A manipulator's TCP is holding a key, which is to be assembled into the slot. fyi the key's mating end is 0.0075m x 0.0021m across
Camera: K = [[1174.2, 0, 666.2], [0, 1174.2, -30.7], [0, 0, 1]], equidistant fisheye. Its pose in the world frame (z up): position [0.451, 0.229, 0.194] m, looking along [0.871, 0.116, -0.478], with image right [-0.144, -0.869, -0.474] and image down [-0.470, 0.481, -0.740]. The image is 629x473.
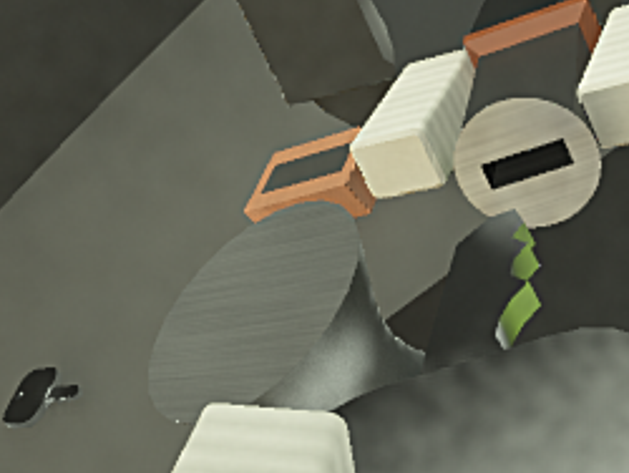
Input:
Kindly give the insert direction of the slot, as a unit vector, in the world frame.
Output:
[0.98, 0.00, -0.19]

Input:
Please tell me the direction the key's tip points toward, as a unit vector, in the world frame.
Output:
[0.97, -0.01, -0.24]

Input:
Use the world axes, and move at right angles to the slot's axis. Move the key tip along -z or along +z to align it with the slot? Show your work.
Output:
Move right ≈ 1.0 mm, along [-0.12, -0.78, -0.61]
Move to the far side ≈ 0.6 mm, along [-0.15, 0.63, -0.77]
z: 1.0 × -0.61 + 0.6 × -0.77 = -1.1 mm
Answer: -z

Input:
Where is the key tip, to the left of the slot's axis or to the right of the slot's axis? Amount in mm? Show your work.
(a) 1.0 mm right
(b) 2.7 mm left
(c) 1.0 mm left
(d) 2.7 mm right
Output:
Tip at [507, 223], slot at [527, 164]
Gap along the axis ≈ 11.7 mm
Pushed straight in, it lands at [516, 156]
Its miss has a component of 11.5 px left
Scale that way ≈ 10.97 px/mm
Offset = 11.5 / 10.97 = 1.0 mm
Answer: c

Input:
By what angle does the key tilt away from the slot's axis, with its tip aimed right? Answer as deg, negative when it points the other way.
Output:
2

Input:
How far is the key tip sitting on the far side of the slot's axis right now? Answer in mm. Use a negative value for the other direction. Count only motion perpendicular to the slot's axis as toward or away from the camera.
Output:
-0.6

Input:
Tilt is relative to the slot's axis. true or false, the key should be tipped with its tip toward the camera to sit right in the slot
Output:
true

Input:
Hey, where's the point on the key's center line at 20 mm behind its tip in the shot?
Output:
[477, 364]

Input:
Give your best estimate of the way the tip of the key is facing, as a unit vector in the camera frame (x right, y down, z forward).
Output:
[-0.02, -0.28, 0.96]
